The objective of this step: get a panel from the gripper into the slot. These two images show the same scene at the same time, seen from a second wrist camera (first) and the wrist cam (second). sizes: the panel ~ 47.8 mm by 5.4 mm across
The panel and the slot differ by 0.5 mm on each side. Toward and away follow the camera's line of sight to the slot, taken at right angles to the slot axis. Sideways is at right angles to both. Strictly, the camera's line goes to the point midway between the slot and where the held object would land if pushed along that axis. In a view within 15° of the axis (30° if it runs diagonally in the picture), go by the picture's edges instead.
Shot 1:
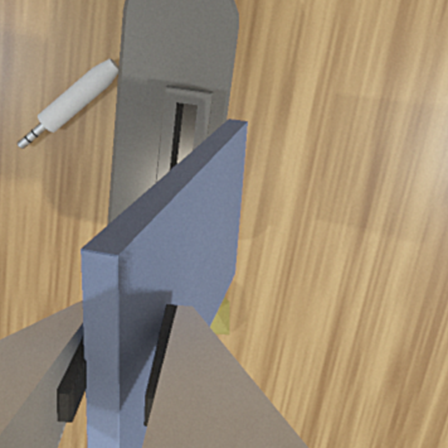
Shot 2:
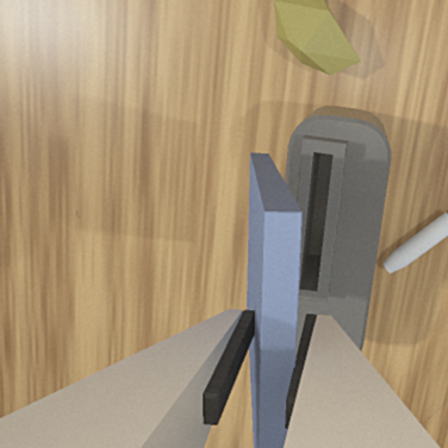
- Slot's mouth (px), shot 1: (178, 181)

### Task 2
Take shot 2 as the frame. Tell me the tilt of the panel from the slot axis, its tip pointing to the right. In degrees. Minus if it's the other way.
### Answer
-11

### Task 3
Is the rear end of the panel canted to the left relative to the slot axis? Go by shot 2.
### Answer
No
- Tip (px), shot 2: (257, 229)
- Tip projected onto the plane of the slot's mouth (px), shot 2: (264, 218)
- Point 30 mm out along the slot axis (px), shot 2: (305, 257)
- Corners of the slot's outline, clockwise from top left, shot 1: (176, 102), (197, 105), (180, 255), (160, 252)
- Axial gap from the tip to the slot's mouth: 12.2 mm
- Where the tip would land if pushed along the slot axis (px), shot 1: (232, 188)
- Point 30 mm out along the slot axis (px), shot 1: (168, 211)
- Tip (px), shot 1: (232, 200)

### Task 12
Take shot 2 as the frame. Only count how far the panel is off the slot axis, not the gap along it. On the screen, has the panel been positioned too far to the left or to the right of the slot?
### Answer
It has been positioned too far to the left.

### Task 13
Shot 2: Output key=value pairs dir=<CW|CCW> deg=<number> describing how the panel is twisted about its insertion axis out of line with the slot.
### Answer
dir=CCW deg=3

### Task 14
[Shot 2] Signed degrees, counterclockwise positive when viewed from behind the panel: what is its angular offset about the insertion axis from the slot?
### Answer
+3

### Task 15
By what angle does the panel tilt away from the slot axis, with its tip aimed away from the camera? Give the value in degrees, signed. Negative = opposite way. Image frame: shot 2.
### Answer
+10
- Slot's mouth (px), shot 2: (315, 224)
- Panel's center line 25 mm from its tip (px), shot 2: (260, 252)
